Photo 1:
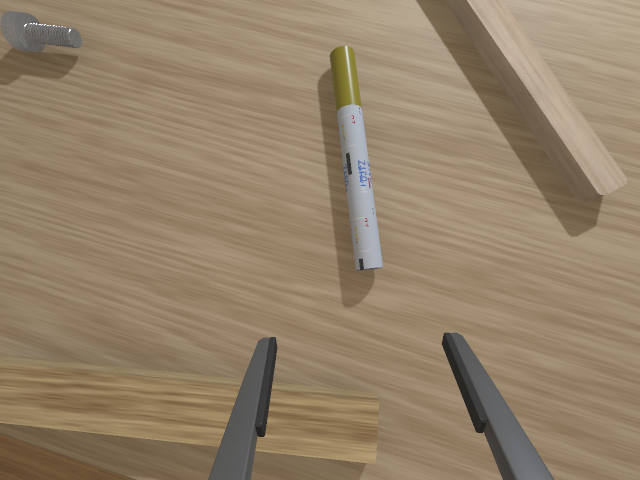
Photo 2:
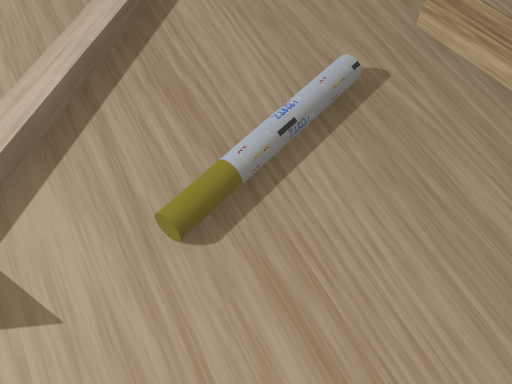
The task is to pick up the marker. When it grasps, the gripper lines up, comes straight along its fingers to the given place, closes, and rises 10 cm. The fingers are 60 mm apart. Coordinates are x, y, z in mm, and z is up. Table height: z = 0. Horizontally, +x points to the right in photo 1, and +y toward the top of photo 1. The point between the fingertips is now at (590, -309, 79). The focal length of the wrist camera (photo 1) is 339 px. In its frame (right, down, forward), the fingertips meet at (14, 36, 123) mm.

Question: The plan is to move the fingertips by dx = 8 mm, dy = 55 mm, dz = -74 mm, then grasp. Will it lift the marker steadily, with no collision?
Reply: Yes

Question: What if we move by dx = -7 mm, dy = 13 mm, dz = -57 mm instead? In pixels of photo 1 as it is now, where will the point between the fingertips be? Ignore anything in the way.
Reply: (336, 301)

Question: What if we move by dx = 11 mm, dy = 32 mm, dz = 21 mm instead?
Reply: (396, 243)

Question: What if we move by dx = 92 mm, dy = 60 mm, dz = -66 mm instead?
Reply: (507, 216)

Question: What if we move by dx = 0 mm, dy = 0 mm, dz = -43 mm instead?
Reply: (351, 328)
